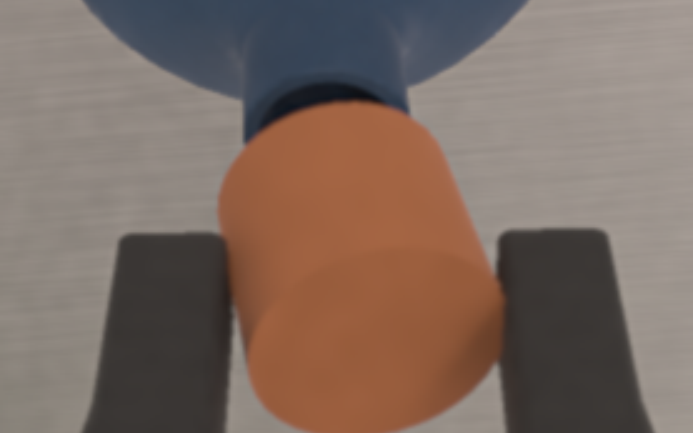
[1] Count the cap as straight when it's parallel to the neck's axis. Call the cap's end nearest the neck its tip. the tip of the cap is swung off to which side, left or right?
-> left

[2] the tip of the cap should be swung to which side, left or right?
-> right

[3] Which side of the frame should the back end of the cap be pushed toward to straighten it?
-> Left

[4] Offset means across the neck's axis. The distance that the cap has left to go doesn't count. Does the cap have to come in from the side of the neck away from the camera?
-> No

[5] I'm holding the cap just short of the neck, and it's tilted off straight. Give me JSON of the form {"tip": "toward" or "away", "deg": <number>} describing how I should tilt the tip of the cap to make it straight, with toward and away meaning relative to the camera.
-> {"tip": "toward", "deg": 3}

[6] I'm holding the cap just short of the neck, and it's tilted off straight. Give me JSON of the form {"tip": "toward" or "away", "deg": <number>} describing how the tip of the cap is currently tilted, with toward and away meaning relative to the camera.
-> {"tip": "away", "deg": 3}

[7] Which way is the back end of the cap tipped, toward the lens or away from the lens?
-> Toward the lens
